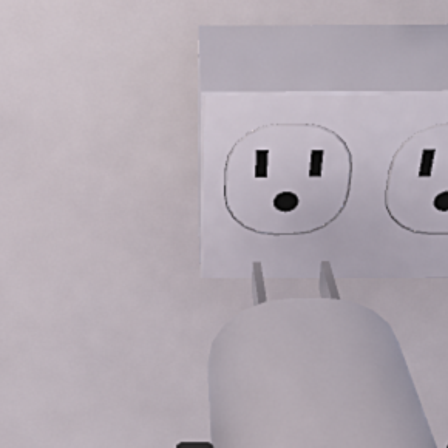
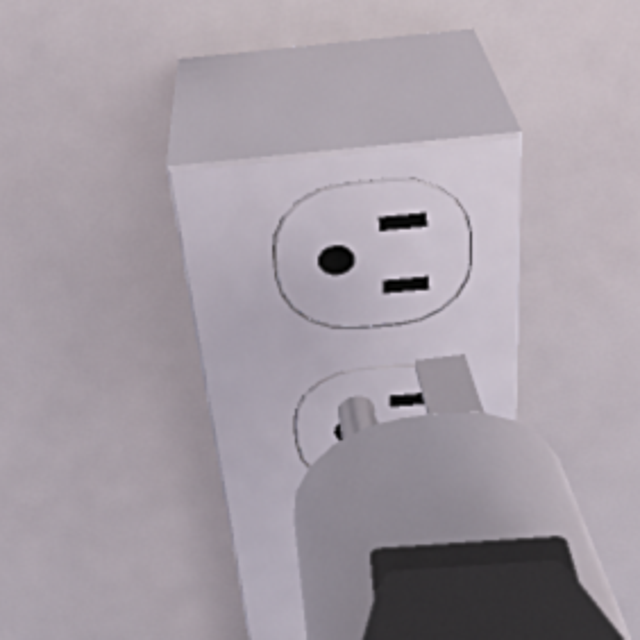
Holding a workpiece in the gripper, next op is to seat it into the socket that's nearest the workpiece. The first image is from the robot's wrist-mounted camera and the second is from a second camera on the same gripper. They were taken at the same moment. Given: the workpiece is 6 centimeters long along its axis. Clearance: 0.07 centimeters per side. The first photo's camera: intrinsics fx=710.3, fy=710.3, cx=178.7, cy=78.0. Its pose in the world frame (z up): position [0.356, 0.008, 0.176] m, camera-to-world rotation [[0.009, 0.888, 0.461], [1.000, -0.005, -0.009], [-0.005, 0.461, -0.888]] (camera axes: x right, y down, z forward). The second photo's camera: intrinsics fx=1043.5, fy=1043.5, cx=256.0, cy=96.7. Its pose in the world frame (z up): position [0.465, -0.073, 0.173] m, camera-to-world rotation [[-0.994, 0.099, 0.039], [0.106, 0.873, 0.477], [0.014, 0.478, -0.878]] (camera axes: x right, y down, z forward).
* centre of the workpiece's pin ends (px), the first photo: (288, 294)
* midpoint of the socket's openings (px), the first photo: (287, 181)
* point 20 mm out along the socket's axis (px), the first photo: (299, 237)
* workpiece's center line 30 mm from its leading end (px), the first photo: (315, 431)
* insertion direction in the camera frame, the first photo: [0.01, -0.46, 0.89]
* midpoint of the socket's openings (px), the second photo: (372, 256)
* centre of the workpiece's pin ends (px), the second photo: (400, 401)
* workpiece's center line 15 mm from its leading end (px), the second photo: (424, 495)
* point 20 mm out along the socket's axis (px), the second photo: (388, 341)
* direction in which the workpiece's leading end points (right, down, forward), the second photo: [-0.06, -0.48, 0.88]
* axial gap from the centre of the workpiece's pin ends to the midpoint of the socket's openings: 36.3 mm
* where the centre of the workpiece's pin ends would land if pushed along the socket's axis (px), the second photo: (370, 234)
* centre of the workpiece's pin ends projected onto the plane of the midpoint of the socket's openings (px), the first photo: (268, 182)
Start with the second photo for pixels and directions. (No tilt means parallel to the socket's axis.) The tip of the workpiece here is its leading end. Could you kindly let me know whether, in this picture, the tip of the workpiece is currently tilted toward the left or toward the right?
The tip is tilted toward the left.
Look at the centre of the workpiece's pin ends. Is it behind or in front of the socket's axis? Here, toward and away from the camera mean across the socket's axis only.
in front
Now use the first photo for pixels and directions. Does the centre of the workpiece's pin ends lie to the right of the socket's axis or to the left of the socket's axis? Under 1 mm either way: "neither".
left
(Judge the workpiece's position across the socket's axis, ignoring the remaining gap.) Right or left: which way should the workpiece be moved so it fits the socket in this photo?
right
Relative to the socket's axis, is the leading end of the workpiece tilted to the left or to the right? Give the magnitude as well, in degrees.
left, 1°
